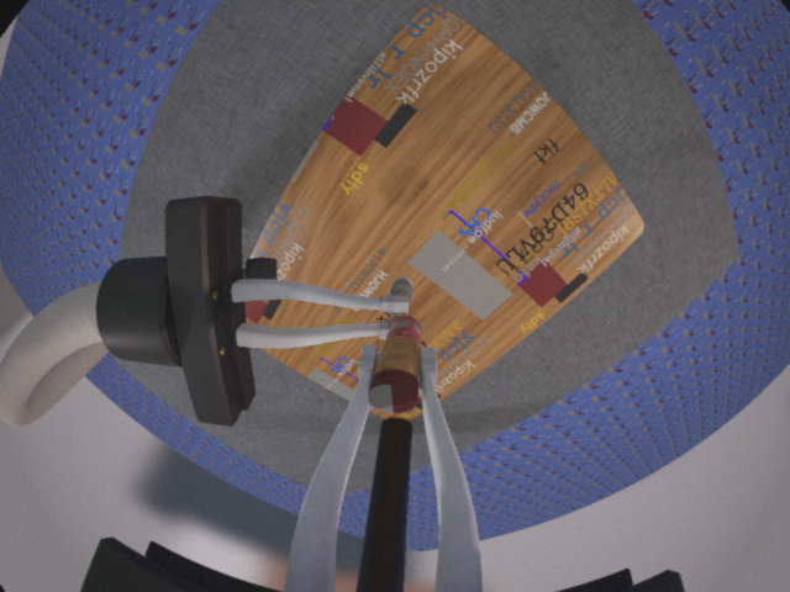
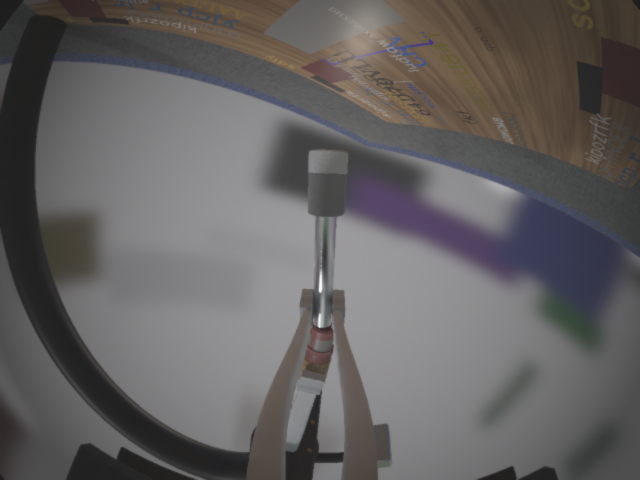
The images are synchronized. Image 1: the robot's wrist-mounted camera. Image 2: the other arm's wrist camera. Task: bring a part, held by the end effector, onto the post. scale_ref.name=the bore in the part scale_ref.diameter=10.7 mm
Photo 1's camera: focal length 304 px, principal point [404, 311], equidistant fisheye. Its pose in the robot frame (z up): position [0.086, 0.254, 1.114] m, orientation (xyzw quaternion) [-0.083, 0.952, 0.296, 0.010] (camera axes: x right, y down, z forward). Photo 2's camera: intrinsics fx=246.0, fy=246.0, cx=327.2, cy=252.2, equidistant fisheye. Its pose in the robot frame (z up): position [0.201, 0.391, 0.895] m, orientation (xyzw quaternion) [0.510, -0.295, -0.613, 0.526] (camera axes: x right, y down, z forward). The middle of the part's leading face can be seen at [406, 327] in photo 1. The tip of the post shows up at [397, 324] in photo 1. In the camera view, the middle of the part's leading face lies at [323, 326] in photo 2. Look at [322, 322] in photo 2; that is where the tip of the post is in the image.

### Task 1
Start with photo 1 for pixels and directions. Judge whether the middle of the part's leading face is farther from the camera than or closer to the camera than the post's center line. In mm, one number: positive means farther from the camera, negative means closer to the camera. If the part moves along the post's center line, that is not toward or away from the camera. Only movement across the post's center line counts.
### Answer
-1.0

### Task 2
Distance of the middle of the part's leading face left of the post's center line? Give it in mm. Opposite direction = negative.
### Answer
-5.1

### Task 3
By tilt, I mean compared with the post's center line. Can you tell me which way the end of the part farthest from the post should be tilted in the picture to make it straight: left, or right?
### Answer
Right

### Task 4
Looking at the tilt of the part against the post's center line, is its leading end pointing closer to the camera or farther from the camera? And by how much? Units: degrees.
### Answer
9° closer

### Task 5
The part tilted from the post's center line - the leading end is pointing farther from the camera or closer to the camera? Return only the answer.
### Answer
closer

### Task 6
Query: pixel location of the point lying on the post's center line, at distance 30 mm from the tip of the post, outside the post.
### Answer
[394, 346]

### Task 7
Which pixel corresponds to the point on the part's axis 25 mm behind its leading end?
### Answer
[401, 353]

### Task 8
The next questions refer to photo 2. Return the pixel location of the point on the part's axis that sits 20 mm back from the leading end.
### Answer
[318, 350]

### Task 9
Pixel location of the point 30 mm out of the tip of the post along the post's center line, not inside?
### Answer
[321, 358]

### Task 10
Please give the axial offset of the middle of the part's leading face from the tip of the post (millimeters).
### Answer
6.9

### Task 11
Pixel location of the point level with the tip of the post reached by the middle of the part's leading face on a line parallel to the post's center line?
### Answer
[324, 317]

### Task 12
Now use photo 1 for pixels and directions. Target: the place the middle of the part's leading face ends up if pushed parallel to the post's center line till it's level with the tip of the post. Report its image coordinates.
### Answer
[406, 323]

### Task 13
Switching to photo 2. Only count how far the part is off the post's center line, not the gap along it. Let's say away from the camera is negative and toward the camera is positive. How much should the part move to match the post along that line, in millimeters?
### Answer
+5.1 mm

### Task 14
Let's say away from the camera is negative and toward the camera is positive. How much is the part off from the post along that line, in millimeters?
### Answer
-5.1 mm
